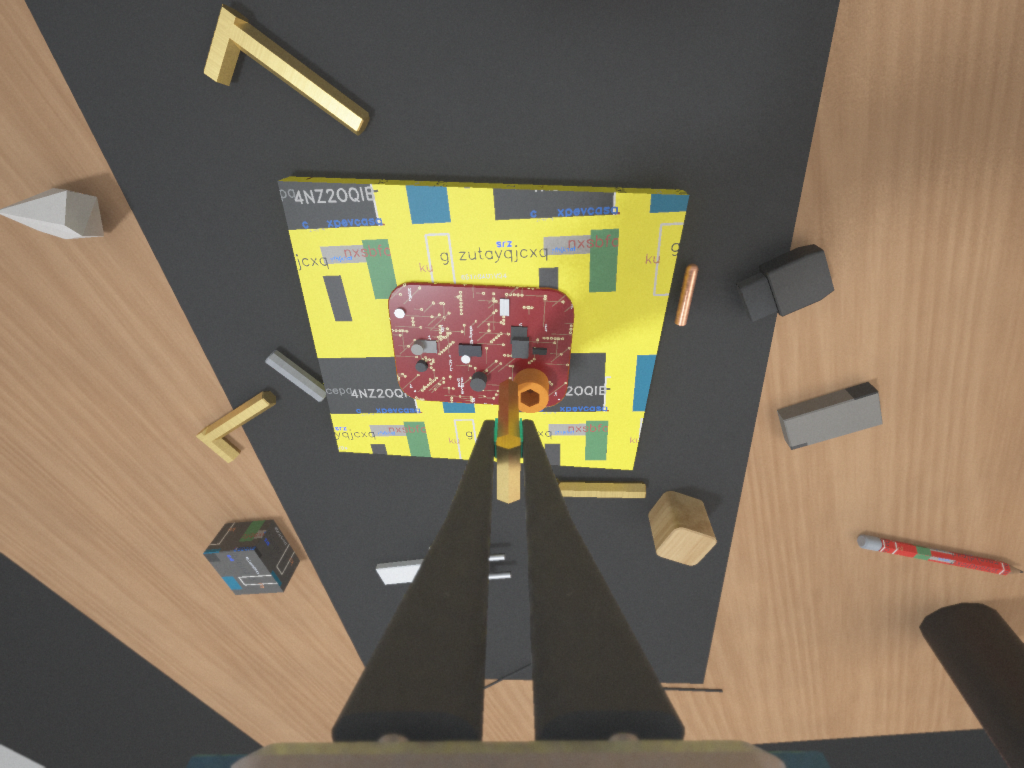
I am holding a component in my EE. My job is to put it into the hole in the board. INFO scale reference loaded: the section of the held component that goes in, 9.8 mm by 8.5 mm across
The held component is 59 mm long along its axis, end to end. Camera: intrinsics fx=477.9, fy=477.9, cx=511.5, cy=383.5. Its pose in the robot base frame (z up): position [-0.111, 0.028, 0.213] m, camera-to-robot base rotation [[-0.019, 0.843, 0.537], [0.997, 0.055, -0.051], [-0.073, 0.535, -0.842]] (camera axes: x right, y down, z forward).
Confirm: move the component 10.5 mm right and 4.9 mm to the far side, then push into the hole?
No. Tilt the component's tail end 4° left and 7° to the far side, pivoting on its leading end. Then make that move, and slide it straight in.

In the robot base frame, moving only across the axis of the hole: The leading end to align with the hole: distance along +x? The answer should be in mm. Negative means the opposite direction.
5.6

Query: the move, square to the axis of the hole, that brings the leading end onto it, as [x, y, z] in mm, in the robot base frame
[5.6, 10.1, 0.0]

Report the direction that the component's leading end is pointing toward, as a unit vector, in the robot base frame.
[0.12, -0.08, -0.99]

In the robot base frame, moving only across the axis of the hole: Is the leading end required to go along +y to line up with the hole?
yes
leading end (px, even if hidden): x=508, y=387
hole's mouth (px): x=529, y=398
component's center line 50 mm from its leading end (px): x=508, y=446
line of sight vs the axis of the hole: 34°
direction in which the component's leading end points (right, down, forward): [-0.01, -0.43, 0.90]

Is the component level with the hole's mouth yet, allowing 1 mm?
yes
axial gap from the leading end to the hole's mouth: 0.7 mm
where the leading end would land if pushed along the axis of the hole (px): x=508, y=387
